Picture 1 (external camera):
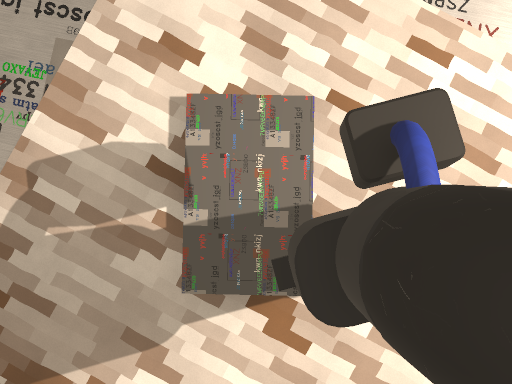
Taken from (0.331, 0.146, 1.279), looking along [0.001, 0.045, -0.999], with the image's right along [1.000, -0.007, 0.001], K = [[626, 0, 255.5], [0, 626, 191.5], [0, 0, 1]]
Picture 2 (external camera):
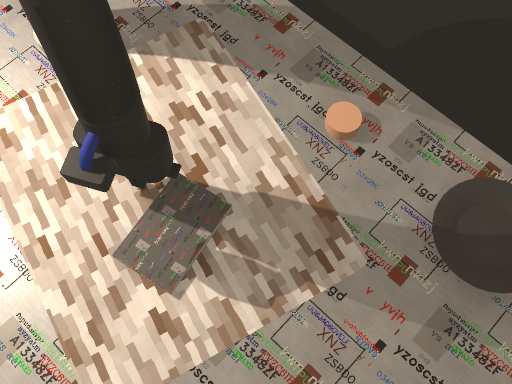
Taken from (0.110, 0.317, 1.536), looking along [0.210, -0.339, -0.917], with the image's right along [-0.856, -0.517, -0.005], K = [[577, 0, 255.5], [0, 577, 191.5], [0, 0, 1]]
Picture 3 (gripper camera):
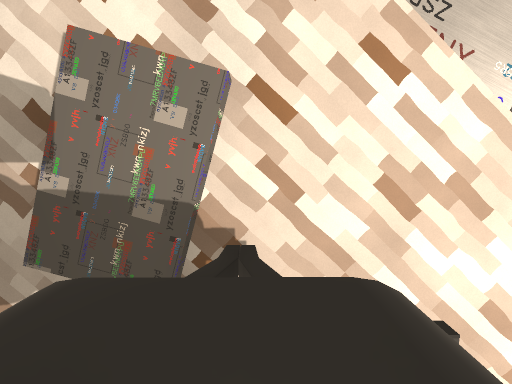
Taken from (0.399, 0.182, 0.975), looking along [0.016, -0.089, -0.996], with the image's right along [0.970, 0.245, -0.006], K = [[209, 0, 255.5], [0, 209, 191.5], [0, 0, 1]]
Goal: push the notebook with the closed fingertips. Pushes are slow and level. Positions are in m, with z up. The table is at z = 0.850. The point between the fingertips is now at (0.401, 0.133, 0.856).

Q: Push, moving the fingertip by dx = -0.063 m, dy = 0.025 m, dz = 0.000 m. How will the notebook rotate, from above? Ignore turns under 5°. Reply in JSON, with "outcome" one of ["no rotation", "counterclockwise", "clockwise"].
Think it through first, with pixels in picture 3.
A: The push goes from (240, 254) to (145, 187).
In picture 3, it goes mostly left.
The center of mass is at (127, 172).
The push's line passes through the center of mass.
Pushing left, through the center of mass, slides it with almost no turn.
Answer: {"outcome": "no rotation"}

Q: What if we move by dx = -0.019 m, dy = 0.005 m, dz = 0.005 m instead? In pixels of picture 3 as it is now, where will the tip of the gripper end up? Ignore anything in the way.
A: (209, 241)
